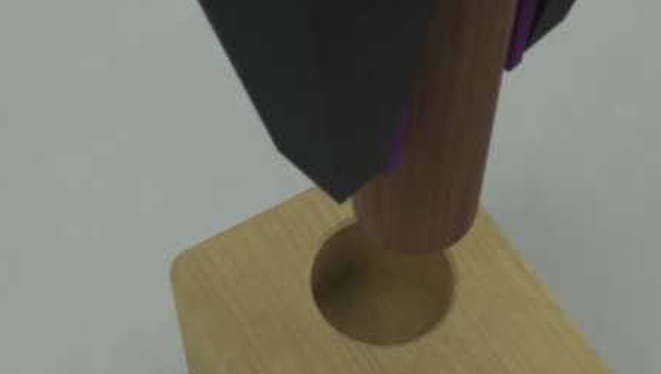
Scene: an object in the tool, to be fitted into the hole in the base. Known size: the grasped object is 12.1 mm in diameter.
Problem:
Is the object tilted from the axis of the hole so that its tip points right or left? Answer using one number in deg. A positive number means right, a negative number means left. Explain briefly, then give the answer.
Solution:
Tip at (414, 198)
20 mm back along its center line: (425, 76)
If it were straight, that would be at (435, 68)
The difference has a component of 9.1 px left
At about 12.48 px/mm, that's 9.1 / 12.48 = 0.7 mm
Its tail end leans asin(0.7 / 20) = 2° that way, so its tip points right
So: 2

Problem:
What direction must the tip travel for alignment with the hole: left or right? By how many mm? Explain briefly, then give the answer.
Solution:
Tip at (414, 198), hole at (382, 277)
Gap along the axis ≈ 12.0 mm
Pushed straight in, it lands at (405, 259)
Its miss has a component of 20.1 px right
Scale that way ≈ 9.7 px/mm
Offset = 20.1 / 9.7 = 2.1 mm
So: 2.1 mm left

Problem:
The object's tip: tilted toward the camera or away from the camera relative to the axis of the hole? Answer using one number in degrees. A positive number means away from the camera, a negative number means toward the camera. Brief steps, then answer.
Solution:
Tip at (414, 198)
20 mm back along its center line: (425, 76)
If it were straight, that would be at (435, 68)
The difference has a component of 9.6 px toward the camera
At about 9.85 px/mm, that's 9.6 / 9.85 = 1.0 mm
Its tail end leans asin(1.0 / 20) = 3° that way, so its tip points away from the camera
So: 3

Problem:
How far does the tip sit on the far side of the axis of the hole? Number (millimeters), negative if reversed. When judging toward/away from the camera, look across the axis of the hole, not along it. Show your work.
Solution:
Tip at (414, 198), hole at (382, 277)
Gap along the axis ≈ 12.0 mm
Pushed straight in, it lands at (405, 259)
Its miss has a component of 21.3 px away from the camera
Scale that way ≈ 8.5 px/mm
Offset = 21.3 / 8.5 = 2.5 mm
So: 2.5

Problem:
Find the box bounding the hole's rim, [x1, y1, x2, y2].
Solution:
[310, 216, 453, 342]

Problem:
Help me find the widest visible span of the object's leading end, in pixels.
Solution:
127

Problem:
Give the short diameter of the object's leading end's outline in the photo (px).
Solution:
110

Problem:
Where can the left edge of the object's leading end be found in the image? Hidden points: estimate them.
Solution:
(352, 191)

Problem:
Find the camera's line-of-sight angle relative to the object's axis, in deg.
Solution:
29

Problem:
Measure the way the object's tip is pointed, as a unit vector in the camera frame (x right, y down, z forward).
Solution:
[0.03, 0.48, 0.88]
